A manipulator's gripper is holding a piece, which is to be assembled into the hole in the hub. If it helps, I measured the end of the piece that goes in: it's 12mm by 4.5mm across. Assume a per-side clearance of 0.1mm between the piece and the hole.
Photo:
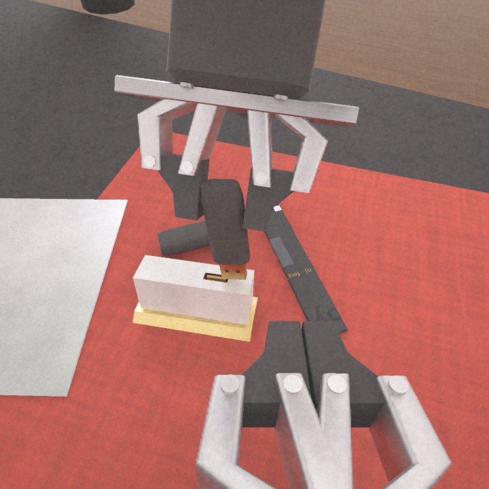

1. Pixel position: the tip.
[234, 276]
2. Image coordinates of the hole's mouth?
[216, 277]
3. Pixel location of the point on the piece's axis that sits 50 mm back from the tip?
[220, 189]
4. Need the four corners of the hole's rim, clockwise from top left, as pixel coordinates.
[205, 272], [229, 275], [227, 282], [202, 279]
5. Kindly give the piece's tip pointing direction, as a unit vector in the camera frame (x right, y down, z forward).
[0.10, 0.75, 0.65]
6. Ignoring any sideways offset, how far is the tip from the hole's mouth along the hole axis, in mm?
2.7 mm
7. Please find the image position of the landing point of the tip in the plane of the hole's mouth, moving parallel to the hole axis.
[234, 280]
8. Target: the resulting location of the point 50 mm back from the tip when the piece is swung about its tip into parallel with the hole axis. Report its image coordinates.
[235, 190]
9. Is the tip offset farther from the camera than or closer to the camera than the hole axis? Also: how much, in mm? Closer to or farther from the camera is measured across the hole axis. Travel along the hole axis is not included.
Closer, 2.0 mm
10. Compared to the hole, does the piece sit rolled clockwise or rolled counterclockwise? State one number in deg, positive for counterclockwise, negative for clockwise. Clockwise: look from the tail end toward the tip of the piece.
0
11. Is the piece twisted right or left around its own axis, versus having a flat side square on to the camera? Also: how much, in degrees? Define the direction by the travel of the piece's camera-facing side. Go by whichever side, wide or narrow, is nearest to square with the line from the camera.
Left, 18°
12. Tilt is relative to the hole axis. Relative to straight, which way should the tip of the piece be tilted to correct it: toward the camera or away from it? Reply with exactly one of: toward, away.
away
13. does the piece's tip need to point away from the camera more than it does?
yes
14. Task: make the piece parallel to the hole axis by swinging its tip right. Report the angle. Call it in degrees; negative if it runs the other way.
-7
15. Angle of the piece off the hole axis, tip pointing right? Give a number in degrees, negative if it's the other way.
7
